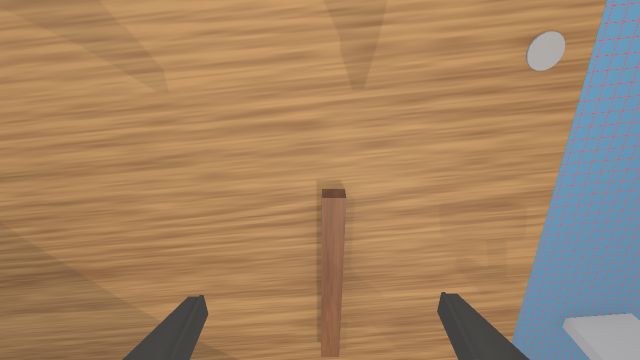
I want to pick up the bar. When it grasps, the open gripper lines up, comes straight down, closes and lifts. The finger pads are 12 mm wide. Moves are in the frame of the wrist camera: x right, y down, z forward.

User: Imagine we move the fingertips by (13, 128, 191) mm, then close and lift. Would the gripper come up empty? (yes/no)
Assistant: no
